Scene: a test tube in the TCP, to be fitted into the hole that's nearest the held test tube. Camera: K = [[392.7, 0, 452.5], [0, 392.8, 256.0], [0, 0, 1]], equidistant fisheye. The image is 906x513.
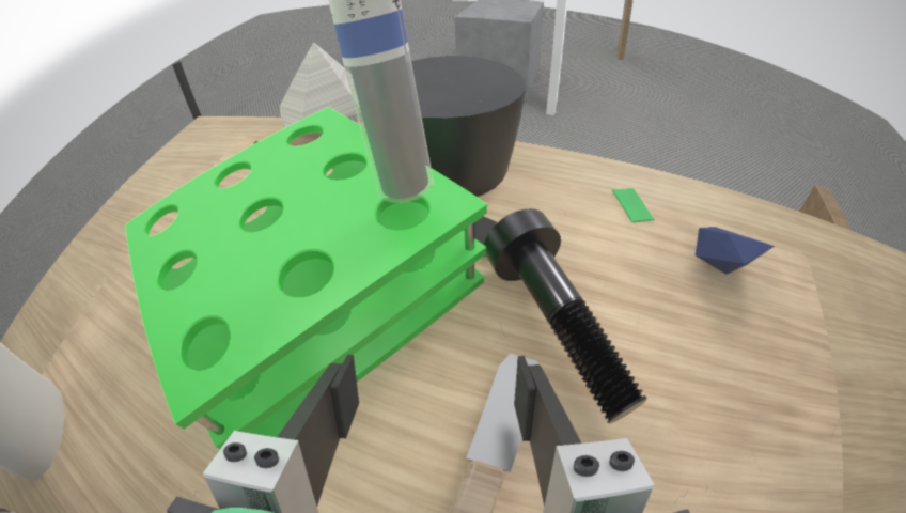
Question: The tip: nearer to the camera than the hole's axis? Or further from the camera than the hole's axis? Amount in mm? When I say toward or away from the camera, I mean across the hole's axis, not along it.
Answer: nearer, 1 mm
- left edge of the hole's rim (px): (375, 214)
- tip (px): (406, 188)
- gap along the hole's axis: 12 mm
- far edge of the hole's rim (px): (399, 192)
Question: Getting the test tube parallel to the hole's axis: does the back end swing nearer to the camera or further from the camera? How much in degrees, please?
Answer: nearer, 7°
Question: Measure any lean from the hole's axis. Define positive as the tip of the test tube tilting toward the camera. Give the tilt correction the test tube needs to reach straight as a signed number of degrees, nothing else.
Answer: -7
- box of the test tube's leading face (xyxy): [381, 175, 430, 202]
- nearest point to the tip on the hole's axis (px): (398, 188)
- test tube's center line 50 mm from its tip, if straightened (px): (390, 74)
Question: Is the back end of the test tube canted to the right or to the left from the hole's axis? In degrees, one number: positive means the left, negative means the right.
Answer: 4
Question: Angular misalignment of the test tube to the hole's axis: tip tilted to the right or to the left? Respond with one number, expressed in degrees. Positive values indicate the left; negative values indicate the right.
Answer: -4
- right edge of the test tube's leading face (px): (430, 182)
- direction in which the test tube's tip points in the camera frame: [0.13, 0.73, 0.67]
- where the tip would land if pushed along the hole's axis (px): (409, 209)
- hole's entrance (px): (402, 209)
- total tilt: 8°
